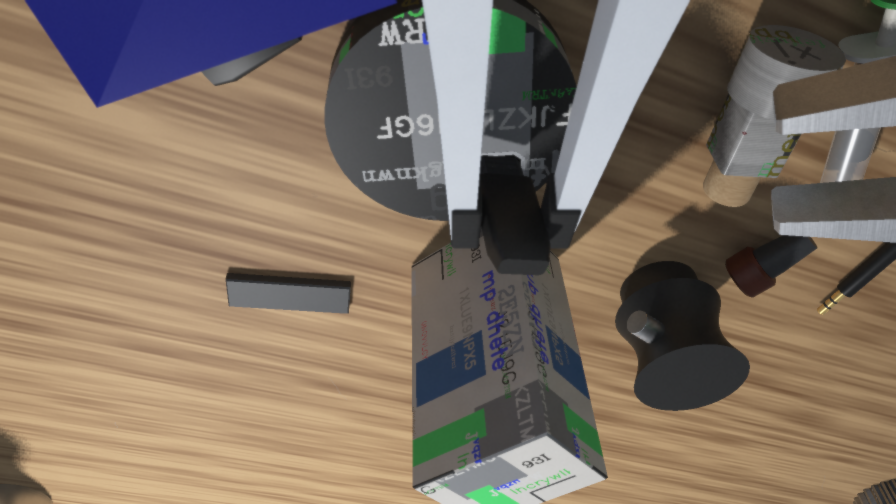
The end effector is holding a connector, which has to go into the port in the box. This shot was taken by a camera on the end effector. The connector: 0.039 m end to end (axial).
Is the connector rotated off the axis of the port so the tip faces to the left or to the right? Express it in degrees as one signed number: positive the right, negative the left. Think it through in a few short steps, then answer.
Tip at (497, 161)
30 mm back along its center line: (516, 239)
If it were straight, that would be at (508, 231)
The difference has a component of 7.0 px to the right
At about 3.83 px/mm, that's 7.0 / 3.83 = 1.8 mm
Its rear end leans asin(1.8 / 30) = 3° that way, so its tip points to the left
=> -3
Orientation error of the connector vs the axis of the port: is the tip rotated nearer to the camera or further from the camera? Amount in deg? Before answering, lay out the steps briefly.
Tip at (497, 161)
30 mm back along its center line: (516, 239)
If it were straight, that would be at (508, 231)
The difference has a component of 10.9 px further from the camera
At about 2.75 px/mm, that's 10.9 / 2.75 = 4.0 mm
Its rear end leans asin(4.0 / 30) = 8° that way, so its tip points nearer to the camera
=> Nearer, 8°
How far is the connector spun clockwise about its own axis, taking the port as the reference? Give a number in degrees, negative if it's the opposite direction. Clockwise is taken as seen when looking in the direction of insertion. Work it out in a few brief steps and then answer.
Across its tip, its midline runs from (474, 159) to (519, 163)
Matched to the port, that would run from (473, 164) to (520, 158)
So it's rolled about 16° clockwise
=> 16
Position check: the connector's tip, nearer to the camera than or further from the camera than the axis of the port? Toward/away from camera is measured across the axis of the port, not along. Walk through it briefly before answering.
Tip at (497, 161), port at (497, 162)
Gap along the axis ≈ 6.2 mm
Pushed straight in, it lands at (495, 148)
Its miss has a component of 13.9 px nearer to the camera
Scale that way ≈ 2.68 px/mm
Offset = 13.9 / 2.68 = 5.2 mm
=> Nearer
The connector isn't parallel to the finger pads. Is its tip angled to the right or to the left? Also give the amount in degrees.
Left, 7°
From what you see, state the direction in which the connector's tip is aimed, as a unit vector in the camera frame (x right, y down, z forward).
[-0.13, -0.78, 0.62]
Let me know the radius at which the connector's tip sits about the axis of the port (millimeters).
5.2 mm
